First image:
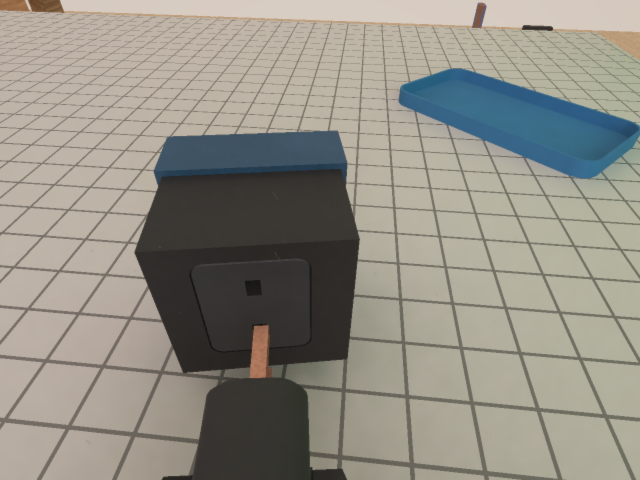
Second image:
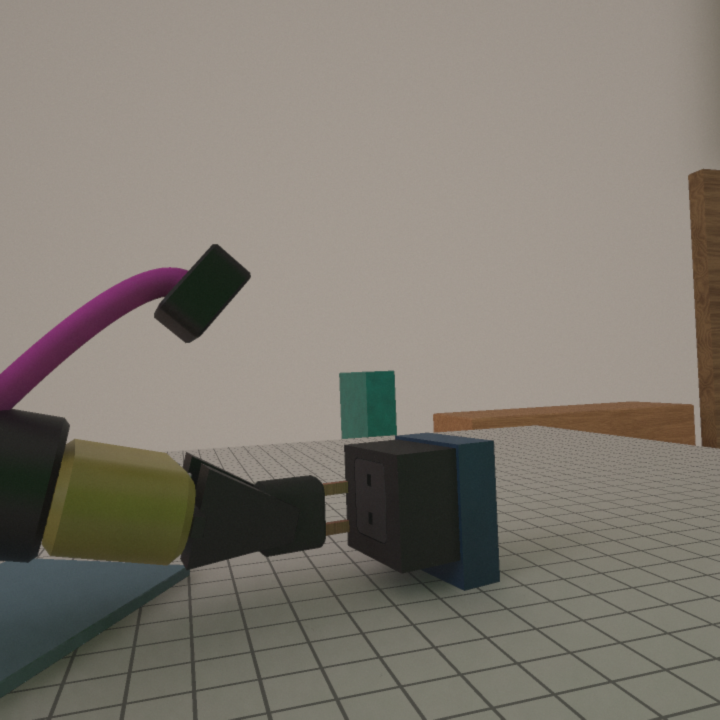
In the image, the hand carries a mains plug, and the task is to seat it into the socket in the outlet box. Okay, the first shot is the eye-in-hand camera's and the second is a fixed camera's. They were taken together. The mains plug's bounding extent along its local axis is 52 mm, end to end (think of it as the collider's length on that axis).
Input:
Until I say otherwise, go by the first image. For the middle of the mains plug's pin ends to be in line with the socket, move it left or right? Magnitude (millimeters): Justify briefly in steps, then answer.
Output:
Tip at (264,352), socket at (256,310)
Gap along the axis ≈ 15.4 mm
Pushed straight in, it lands at (264,312)
Its miss has a component of 7.7 px right
Scale that way ≈ 3.04 px/mm
Offset = 7.7 / 3.04 = 2.5 mm
Final answer: 2.5 mm left
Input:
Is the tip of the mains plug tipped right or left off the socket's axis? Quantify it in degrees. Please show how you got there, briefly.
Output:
Tip at (264,352)
30 mm back along its center line: (257,458)
If it were straight, that would be at (263,457)
The difference has a component of 5.9 px left
At about 4.08 px/mm, that's 5.9 / 4.08 = 1.4 mm
Its back end leans asin(1.4 / 30) = 3° that way, so its tip points right
Final answer: 3 degrees right
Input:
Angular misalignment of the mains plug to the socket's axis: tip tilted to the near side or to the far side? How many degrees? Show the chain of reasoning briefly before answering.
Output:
If it were straight, the mains plug would be seen about 57° from end-on
It's seen about 57° from end-on
Its back end leans 57 - 57 = 0°
Final answer: 0 degrees
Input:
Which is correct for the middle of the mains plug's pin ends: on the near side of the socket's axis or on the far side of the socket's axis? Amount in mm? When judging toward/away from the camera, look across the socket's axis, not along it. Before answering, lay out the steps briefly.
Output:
The first image: tip at (264,352), socket at (256,310)
The second image: tip at (348,506), socket at (369,499)
Let g be the gap along the axis, d the offset away from the first image's camera, and s the offset to the right in the first image
s ≈ 2.5 mm
In the first image it looks 12.7 mm out along the axis: 0.78 g + 0.63 d - 0.01 s = 12.7
In the second image it looks 1.9 mm across the axis (down is positive): 0.95 d + 0.32 s = 1.9
Solving: g = 15.4 mm, d = 1.2 mm
Final answer: 1.2 mm to the far side
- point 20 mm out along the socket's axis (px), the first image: (255,364)
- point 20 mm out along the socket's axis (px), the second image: (338,503)
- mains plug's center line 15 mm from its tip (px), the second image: (323,509)
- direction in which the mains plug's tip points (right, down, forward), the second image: [0.90, -0.03, 0.43]
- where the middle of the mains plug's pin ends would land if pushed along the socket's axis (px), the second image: (371,502)
